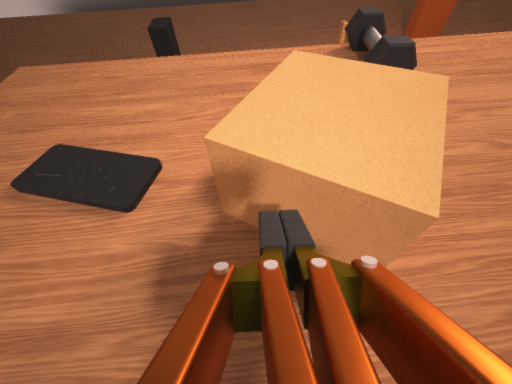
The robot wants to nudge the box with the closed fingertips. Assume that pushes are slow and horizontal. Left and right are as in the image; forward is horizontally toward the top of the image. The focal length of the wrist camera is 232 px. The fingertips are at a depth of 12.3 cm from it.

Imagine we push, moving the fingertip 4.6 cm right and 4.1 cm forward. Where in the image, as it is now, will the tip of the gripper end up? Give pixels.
[346, 170]

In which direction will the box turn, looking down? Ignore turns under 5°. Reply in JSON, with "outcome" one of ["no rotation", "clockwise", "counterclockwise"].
{"outcome": "counterclockwise"}

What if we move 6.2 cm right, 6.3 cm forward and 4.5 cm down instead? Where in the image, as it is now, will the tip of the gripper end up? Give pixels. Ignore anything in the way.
[345, 188]

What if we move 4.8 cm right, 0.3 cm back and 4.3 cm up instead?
[411, 178]
